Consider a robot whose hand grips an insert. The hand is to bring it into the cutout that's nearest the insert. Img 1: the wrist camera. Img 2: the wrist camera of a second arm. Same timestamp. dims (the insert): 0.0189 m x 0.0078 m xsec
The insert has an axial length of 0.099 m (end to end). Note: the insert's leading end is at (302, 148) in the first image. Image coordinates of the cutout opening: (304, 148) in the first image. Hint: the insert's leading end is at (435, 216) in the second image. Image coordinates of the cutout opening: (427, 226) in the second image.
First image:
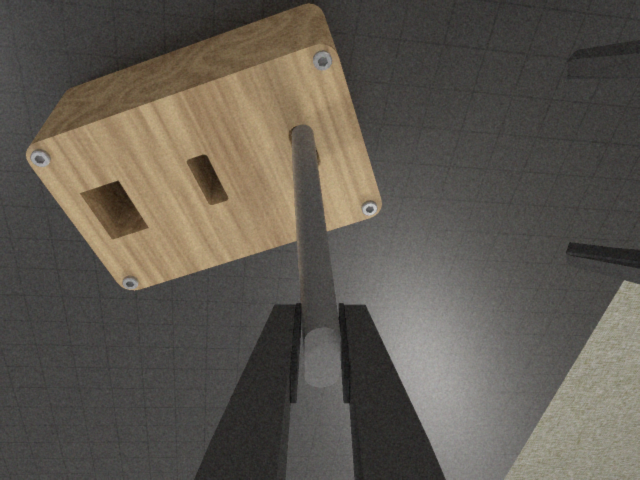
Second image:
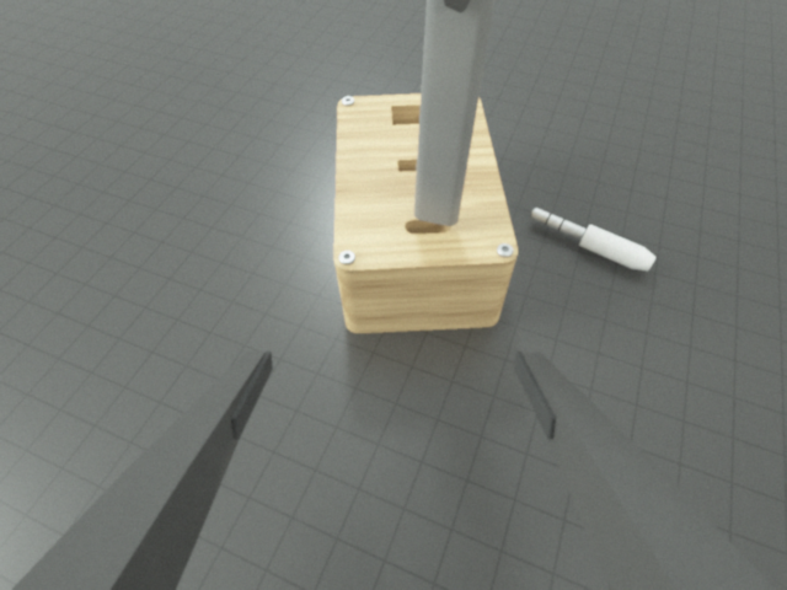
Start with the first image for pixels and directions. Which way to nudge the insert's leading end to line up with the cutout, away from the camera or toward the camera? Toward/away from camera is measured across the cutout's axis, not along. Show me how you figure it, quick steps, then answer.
The first image: tip at (302, 148), cutout at (304, 148)
The second image: tip at (435, 216), cutout at (427, 226)
Let g be the gap along the axis, d the offset away from the first image's camera, and s the offset to the right in the first image
s ≈ -0.6 mm
In the first image it looks -0.1 mm out along the axis: 0.48 g + 0.88 d = -0.1
In the second image it looks 4.0 mm out along the axis: 0.68 g + 0.04 d - 0.73 s = 4.0
Solving: g = 5.4 mm, d = -3.1 mm
So: away

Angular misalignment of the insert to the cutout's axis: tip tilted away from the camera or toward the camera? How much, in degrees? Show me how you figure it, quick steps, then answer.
If it were straight, the insert would be seen about 28° from end-on
It's seen about 27° from end-on
Its back end leans 28 - 27 = 1° toward the camera, so its tip points away from the camera
So: away, 1°

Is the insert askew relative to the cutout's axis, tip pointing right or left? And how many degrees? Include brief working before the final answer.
Tip at (302, 148)
50 mm back along its center line: (310, 228)
If it were straight, that would be at (314, 231)
The difference has a component of 4.1 px left
At about 3.48 px/mm, that's 4.1 / 3.48 = 1.2 mm
Its back end leans asin(1.2 / 50) = 1° that way, so its tip points right
So: right, 1°

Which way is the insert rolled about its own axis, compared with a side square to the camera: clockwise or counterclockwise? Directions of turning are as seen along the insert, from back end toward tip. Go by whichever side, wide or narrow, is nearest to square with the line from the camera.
clockwise

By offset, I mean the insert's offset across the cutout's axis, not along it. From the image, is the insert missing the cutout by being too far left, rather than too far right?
Yes

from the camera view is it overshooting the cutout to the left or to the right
to the left

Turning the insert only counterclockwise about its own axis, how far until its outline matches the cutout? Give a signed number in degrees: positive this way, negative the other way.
18

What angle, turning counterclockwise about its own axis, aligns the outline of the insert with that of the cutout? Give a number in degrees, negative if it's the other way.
18
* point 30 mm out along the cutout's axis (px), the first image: (311, 192)
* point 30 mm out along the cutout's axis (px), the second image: (431, 170)
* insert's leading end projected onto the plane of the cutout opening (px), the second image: (435, 225)
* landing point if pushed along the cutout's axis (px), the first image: (301, 141)

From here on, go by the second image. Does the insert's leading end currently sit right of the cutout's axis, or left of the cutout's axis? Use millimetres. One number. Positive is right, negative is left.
3.1

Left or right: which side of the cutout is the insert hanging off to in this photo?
right
